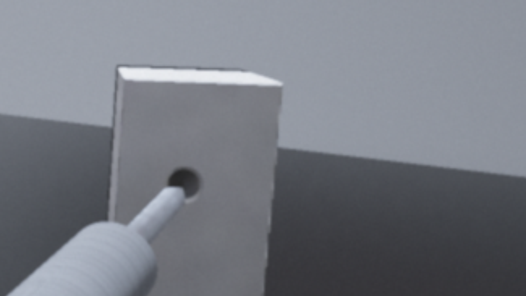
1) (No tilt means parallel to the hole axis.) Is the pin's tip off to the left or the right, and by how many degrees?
The right, 18°
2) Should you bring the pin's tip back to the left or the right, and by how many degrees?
The left, 18°
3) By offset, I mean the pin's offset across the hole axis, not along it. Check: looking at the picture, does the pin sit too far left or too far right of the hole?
Too far left
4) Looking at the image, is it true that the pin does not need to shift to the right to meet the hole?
No
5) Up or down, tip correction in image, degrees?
Down 5°
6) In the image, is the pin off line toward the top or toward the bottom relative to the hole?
Toward the top
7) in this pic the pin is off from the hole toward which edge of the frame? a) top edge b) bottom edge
a
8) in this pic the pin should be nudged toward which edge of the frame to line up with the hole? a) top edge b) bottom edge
b
